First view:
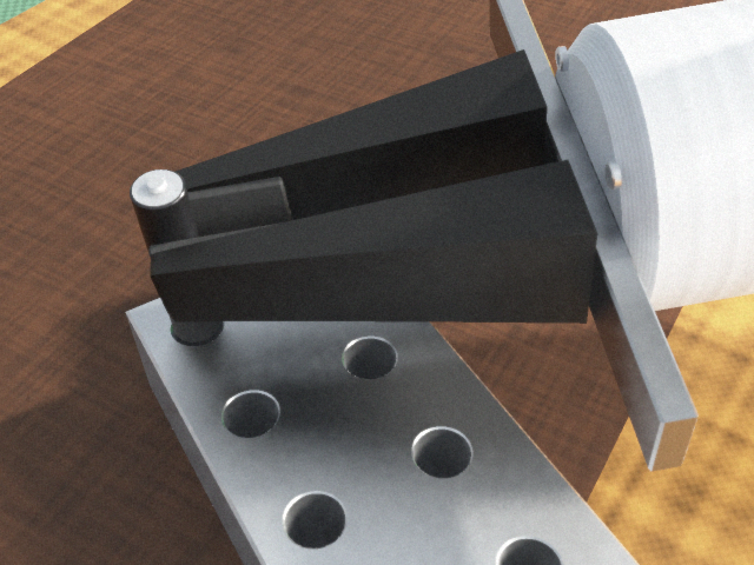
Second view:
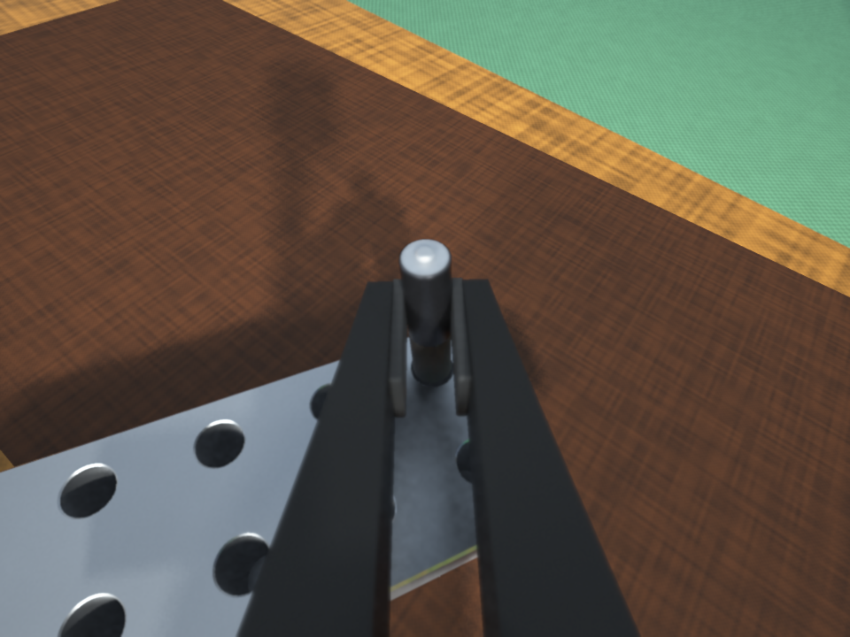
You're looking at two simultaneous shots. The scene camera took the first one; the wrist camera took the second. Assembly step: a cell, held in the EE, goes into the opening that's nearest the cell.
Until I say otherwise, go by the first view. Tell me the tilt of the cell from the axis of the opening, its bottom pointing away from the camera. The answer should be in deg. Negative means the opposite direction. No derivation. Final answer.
6.0

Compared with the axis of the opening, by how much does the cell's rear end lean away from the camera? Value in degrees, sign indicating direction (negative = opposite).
-6.0

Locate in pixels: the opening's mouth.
[197, 325]

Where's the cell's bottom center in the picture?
[196, 324]

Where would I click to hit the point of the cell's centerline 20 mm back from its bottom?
[180, 268]

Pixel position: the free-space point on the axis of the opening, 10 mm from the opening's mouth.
[189, 295]

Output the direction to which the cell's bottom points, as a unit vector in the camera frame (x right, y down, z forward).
[0.01, 0.62, 0.79]

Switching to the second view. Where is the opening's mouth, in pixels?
[432, 367]

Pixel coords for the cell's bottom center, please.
[432, 366]

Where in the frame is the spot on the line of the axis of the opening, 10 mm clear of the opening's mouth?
[435, 348]

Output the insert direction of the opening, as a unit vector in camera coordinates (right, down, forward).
[-0.07, 0.57, 0.82]

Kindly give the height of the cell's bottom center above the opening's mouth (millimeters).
0.6

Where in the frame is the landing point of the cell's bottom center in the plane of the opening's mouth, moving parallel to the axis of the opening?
[432, 367]

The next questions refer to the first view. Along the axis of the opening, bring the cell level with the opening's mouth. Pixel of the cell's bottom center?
[197, 326]

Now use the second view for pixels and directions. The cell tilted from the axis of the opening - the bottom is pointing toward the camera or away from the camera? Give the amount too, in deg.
1.0° away

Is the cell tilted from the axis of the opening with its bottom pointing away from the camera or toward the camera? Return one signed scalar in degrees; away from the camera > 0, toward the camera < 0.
1.0
